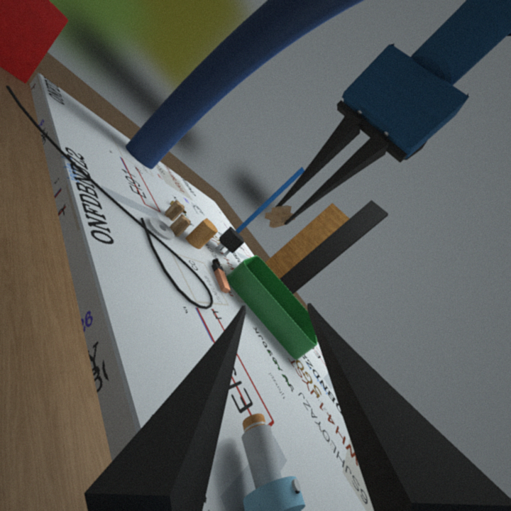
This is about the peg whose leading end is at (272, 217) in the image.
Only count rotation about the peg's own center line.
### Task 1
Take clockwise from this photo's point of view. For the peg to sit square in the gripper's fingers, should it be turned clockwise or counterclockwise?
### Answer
Clockwise
